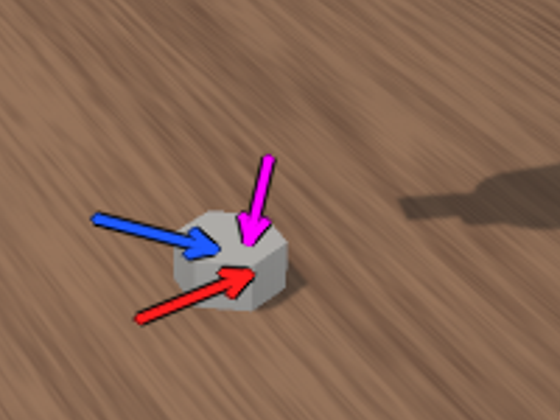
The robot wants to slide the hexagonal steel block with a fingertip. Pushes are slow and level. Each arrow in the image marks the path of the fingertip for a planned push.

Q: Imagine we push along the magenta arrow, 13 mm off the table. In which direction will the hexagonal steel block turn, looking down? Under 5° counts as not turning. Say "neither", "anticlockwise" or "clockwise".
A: clockwise
